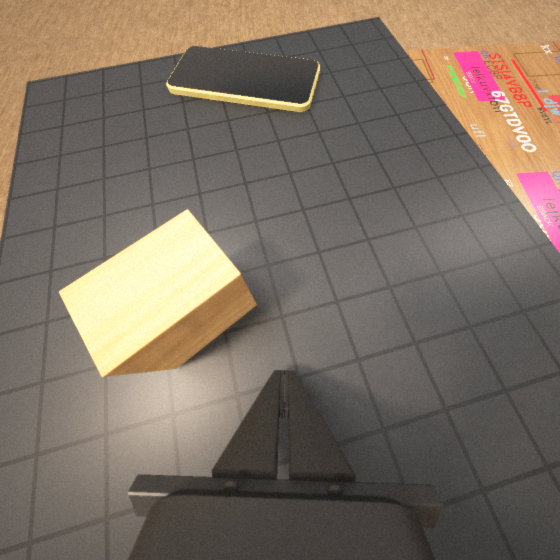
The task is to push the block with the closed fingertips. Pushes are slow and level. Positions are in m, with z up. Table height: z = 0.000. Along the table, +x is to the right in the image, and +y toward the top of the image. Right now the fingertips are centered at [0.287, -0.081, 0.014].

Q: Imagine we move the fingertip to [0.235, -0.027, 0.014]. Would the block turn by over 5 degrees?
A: Yes.

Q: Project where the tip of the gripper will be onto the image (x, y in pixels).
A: [209, 290]
